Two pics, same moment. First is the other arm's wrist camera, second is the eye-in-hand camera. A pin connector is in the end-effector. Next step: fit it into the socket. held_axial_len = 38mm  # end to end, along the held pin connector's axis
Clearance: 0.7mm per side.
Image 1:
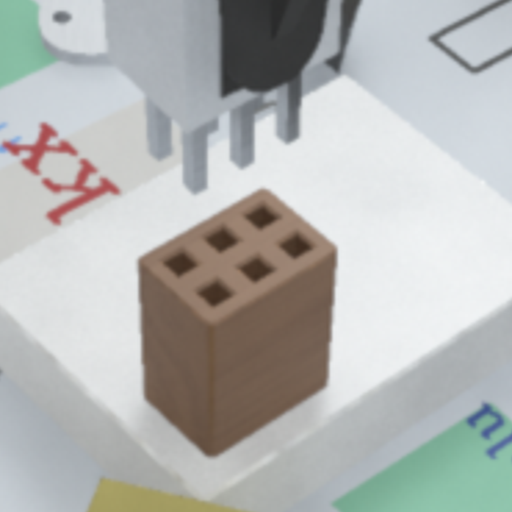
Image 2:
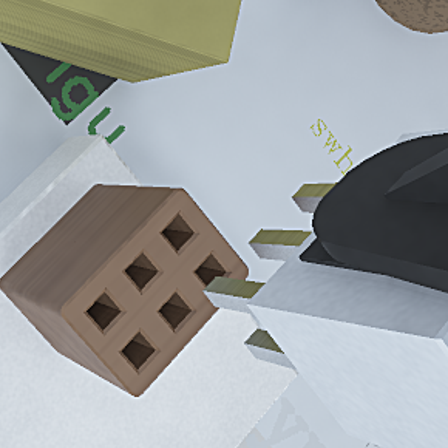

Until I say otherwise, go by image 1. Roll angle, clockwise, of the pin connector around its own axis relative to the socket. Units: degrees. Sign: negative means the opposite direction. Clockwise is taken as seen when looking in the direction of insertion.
2
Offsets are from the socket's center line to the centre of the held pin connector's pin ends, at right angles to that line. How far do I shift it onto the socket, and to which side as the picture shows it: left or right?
2.2 mm to the right
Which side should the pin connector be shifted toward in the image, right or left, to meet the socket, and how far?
Right, 2.2 mm
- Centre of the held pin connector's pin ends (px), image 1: [224, 144]
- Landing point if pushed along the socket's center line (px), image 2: [172, 249]
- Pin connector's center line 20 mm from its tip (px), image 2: [411, 284]
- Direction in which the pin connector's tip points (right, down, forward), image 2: [-0.34, 0.06, 0.94]
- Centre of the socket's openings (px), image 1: [238, 253]
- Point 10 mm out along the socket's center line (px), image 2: [195, 301]
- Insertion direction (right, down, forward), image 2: [-0.33, 0.02, 0.94]
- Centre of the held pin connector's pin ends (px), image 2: [280, 269]
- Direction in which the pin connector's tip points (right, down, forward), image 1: [-0.05, 0.52, 0.85]
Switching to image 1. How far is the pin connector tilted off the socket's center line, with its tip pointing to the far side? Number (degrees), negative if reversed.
3
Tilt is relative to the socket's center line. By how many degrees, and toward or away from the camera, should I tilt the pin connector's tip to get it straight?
3 degrees, toward the camera.
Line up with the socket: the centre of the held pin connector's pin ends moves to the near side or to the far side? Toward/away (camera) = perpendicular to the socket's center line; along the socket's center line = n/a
Far side
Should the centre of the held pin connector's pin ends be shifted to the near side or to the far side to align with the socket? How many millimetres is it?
Far side, 5.9 mm
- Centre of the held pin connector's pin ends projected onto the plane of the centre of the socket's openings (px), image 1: [223, 280]
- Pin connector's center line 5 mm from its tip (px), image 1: [224, 116]
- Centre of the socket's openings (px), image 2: [160, 291]
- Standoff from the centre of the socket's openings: 25.7 mm
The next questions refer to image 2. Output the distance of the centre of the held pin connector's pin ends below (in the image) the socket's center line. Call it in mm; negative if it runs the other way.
-6.3
